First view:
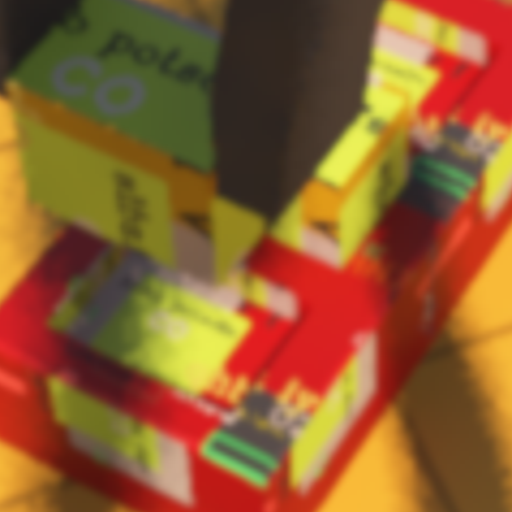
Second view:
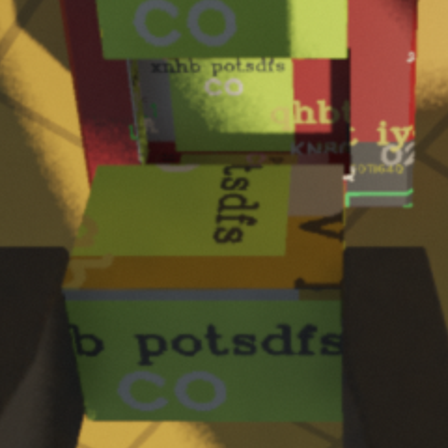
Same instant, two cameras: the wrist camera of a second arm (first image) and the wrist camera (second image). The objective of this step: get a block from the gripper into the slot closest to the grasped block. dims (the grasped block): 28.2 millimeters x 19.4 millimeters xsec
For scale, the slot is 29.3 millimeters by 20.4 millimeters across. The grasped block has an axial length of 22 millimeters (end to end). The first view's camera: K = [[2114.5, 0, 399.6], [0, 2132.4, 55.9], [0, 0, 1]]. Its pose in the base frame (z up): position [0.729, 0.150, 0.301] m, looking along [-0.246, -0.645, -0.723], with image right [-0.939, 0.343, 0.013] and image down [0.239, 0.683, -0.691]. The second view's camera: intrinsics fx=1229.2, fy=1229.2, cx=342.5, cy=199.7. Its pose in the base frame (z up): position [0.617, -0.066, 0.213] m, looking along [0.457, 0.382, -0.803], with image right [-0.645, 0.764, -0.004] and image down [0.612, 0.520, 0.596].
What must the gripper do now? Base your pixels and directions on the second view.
It's lined up and straight, so push it straight in.
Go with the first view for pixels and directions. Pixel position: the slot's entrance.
[180, 314]
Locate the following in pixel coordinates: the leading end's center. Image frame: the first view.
[164, 191]
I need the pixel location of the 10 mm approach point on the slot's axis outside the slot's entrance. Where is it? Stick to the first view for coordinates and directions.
[176, 268]
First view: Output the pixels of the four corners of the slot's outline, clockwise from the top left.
[133, 220], [314, 305], [232, 417], [46, 324]
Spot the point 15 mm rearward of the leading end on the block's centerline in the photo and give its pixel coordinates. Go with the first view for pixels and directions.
[156, 110]
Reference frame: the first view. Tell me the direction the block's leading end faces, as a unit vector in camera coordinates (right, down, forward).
[-0.01, 0.69, 0.72]
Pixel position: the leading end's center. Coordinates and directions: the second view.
[225, 230]
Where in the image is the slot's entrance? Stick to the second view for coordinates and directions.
[243, 114]
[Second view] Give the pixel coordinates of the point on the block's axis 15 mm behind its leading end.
[214, 315]
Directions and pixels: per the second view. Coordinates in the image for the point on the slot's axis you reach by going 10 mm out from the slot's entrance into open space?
[238, 156]
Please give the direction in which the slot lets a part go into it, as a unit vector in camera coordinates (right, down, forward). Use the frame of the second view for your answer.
[0.00, -0.60, 0.80]
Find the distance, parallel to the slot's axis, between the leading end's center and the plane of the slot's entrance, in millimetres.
25 mm
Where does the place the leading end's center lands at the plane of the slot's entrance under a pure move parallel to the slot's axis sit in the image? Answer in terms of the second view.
[240, 115]
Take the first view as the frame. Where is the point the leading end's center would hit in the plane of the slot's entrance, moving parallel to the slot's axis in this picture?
[177, 315]
